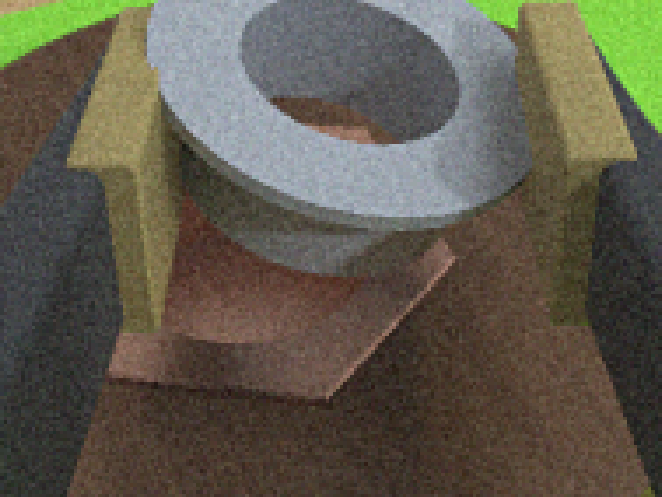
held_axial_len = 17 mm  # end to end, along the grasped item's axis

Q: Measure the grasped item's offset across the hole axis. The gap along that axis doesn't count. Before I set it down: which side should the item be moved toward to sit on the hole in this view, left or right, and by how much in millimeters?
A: Left, 10.6 millimeters
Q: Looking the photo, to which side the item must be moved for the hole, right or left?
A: Left
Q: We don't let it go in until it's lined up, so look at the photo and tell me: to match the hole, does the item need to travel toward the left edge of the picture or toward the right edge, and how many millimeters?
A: Toward the left edge, 10.6 mm
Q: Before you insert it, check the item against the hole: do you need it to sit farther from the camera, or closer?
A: Farther
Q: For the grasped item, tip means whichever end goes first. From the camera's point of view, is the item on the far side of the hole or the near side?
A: The near side
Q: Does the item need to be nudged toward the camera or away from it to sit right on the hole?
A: Away from it
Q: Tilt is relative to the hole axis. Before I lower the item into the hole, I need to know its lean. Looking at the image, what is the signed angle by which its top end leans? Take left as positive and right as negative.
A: -15°
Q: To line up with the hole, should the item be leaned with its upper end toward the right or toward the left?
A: Its upper end should be leaned toward the left.
